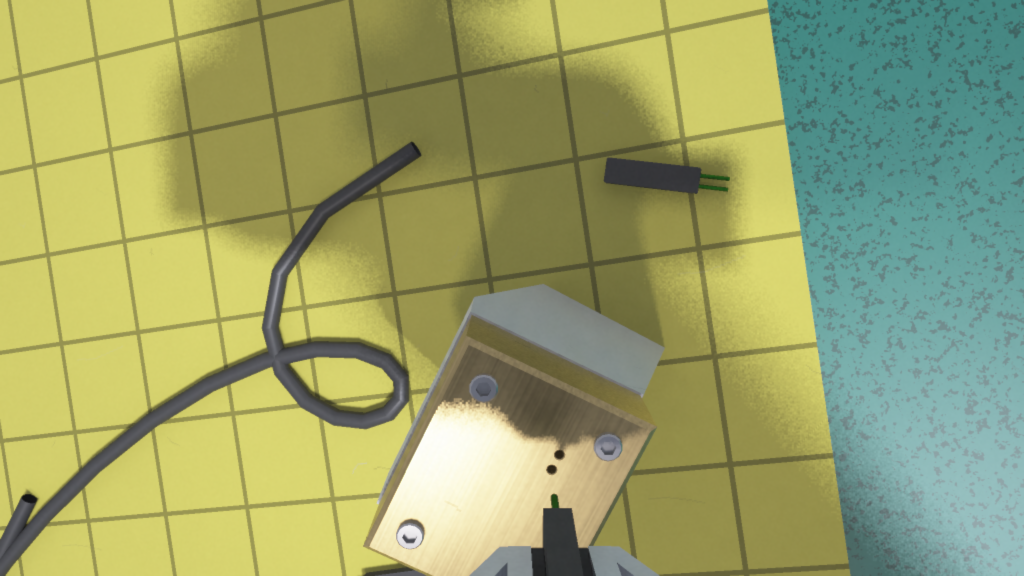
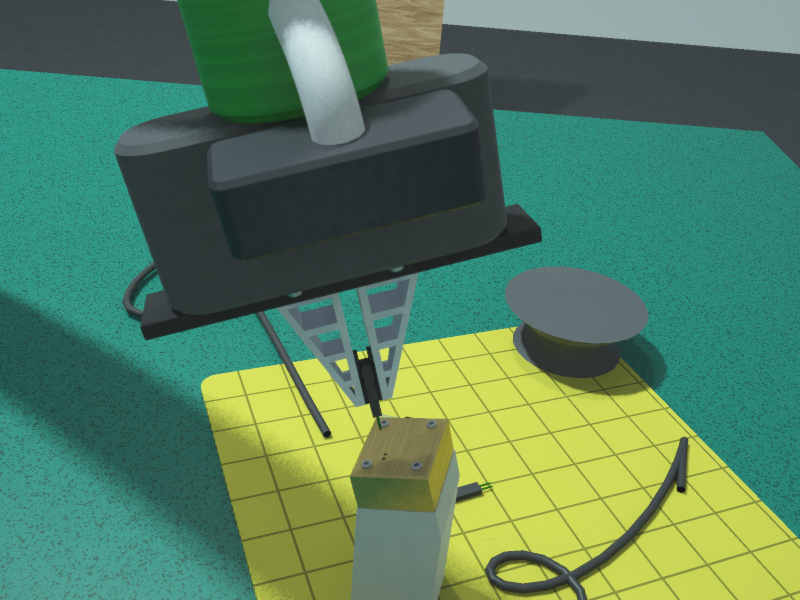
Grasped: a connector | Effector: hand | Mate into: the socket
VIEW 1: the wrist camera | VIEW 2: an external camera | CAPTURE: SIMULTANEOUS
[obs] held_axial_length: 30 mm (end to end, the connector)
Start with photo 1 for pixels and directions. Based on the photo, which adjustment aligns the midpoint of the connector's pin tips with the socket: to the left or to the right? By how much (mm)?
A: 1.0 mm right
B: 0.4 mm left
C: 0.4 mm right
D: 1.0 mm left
A
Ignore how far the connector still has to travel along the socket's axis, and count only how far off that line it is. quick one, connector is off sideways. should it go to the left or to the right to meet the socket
to the right
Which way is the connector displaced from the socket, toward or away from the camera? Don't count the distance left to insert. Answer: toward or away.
away
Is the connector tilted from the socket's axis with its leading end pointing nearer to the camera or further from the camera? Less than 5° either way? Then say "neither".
neither
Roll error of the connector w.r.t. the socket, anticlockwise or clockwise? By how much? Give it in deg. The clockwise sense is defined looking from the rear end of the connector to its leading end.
Anticlockwise, 26.1°
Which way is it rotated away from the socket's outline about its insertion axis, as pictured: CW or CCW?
CCW
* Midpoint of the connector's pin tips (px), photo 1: [554, 506]
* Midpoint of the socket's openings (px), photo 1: [555, 462]
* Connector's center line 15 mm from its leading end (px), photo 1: [560, 562]
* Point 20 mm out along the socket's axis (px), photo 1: [564, 522]
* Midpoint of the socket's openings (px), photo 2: [384, 456]
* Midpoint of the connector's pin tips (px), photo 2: [380, 427]
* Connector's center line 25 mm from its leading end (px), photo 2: [367, 373]
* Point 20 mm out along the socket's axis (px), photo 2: [374, 414]
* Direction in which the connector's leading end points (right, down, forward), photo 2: [0.18, 0.86, 0.47]
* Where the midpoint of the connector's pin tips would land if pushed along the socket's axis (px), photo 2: [386, 454]
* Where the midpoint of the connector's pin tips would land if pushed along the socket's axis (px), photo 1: [549, 468]
